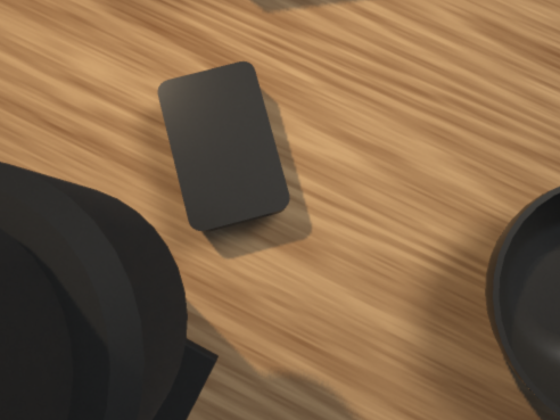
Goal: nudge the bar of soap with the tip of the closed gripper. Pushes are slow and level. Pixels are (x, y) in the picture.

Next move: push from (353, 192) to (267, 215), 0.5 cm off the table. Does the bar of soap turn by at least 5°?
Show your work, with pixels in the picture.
In the picture, it goes mostly left.
The center of mass is at (224, 148).
The push's line passes below the center of mass.
Pushing left, below the center of mass, turns it clockwise.
Answer: Yes
